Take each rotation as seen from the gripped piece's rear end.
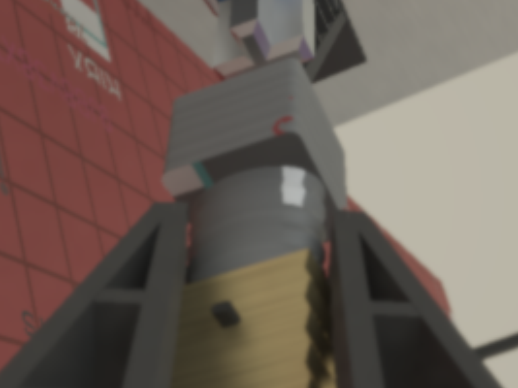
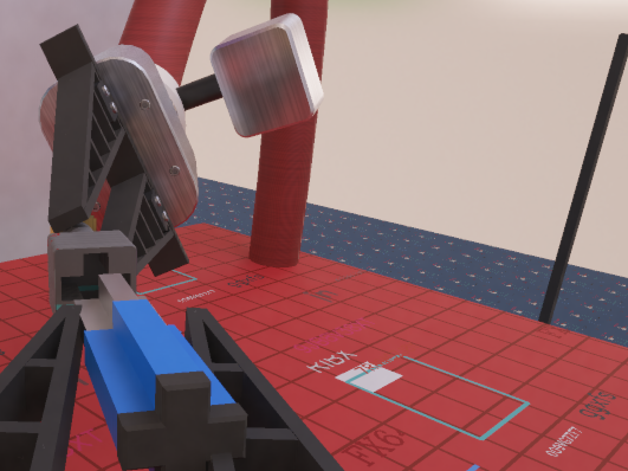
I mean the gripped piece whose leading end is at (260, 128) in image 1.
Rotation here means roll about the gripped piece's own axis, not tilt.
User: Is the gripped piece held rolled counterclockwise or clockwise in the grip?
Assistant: Counterclockwise
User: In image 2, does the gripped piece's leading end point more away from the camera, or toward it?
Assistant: Toward
